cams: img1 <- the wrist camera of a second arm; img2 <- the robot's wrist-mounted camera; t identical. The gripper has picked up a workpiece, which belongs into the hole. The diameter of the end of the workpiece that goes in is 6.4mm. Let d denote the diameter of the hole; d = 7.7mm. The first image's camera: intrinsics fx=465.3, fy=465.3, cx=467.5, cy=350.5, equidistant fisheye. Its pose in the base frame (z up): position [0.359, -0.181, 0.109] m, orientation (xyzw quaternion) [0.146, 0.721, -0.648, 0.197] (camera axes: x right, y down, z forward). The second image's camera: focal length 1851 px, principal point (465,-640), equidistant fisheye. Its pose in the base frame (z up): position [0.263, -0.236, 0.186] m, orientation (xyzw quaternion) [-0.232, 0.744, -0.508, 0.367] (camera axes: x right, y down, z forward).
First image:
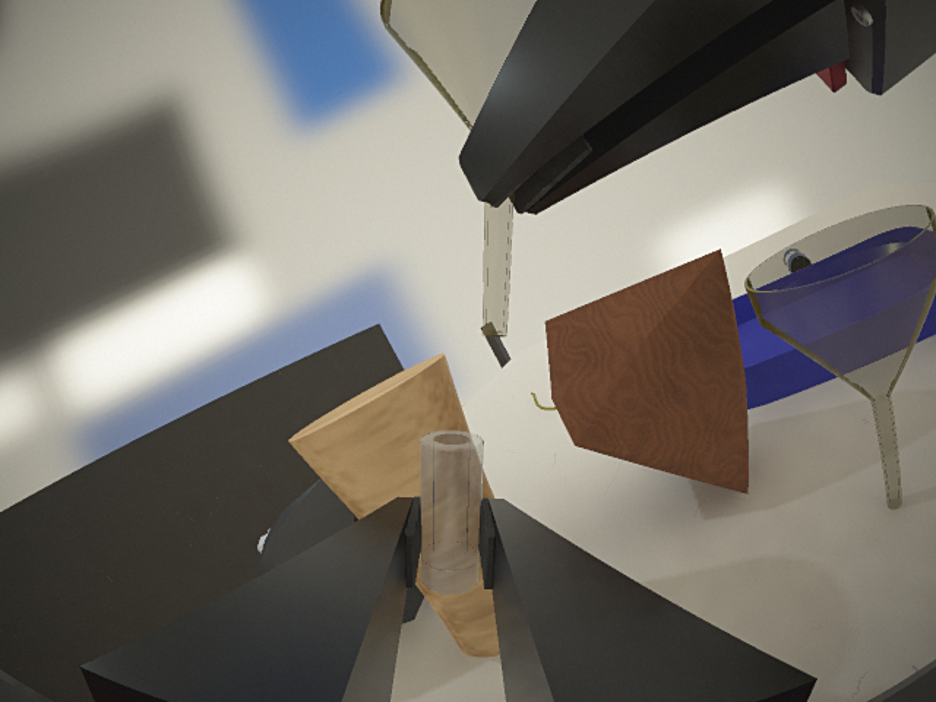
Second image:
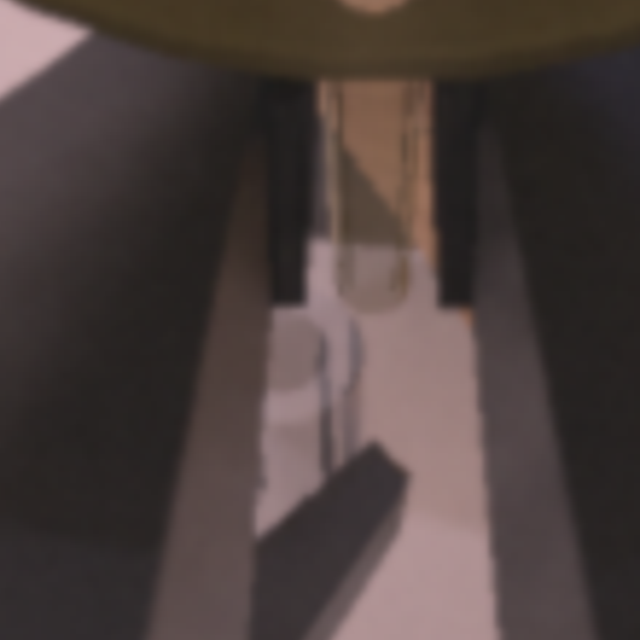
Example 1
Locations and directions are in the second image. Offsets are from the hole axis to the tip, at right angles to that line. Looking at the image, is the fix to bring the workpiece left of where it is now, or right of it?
The fix is to bring it left.
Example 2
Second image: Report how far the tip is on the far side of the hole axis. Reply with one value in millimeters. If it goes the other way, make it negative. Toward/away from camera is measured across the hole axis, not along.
-4.7
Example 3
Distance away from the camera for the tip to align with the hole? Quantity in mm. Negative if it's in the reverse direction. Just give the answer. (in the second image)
4.7
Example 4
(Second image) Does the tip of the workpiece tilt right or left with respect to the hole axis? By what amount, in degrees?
0 degrees
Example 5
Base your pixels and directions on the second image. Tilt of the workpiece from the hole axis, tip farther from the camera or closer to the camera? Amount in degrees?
1 degree farther
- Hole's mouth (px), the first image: (452,439)
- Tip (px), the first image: (494,335)
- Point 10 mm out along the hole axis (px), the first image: (453,392)
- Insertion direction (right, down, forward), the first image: [-0.03, 0.99, 0.12]
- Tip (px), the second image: (372,283)
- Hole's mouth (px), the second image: (281,350)
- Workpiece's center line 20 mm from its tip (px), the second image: (372,147)
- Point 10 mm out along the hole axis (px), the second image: (276,299)
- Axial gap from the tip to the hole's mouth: 21.8 mm
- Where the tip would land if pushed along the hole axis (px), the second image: (372,398)
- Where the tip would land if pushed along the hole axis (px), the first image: (490,436)
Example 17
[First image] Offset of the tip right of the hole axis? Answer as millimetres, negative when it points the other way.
8.2
